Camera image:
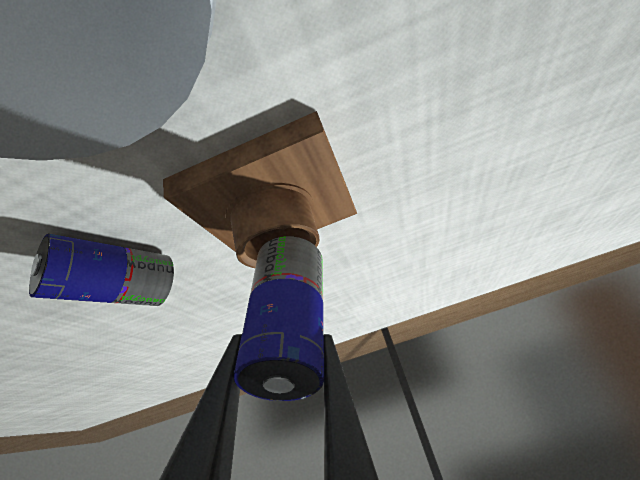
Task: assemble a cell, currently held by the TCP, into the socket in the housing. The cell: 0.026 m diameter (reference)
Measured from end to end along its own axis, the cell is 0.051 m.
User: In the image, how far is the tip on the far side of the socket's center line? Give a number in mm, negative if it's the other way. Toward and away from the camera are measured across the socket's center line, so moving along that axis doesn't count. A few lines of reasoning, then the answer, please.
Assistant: Tip at (290, 260), socket at (279, 249)
Gap along the axis ≈ 8.4 mm
Pushed straight in, it lands at (285, 242)
Its miss has a component of 4.7 px to the near side
Scale that way ≈ 1.17 px/mm
Offset = 4.7 / 1.17 = 4.0 mm
=> -4.0
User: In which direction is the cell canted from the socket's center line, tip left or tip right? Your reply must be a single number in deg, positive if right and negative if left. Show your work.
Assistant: Tip at (290, 260)
50 mm back along its center line: (279, 381)
If it were straight, that would be at (323, 392)
The difference has a component of 38.7 px left
At about 3.28 px/mm, that's 38.7 / 3.28 = 11.8 mm
Its tail end leans asin(11.8 / 50) = 14° that way, so its tip points right
=> +14
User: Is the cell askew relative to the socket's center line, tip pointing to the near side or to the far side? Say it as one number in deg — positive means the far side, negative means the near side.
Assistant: +21
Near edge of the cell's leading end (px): (287, 235)
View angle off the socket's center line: 61°
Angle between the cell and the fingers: 10°
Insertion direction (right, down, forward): [-0.26, -0.84, 0.48]
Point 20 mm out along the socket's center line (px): (289, 292)
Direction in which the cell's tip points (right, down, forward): [0.00, -0.65, 0.76]
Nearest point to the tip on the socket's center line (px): (283, 266)
